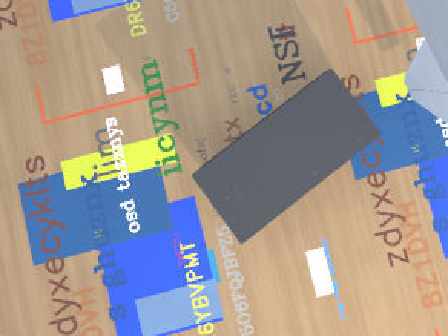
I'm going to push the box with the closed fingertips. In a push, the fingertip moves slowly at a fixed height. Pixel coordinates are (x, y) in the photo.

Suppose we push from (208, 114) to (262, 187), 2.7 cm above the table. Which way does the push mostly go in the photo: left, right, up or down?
down

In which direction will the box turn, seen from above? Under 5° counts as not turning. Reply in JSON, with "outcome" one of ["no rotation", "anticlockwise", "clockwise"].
{"outcome": "anticlockwise"}
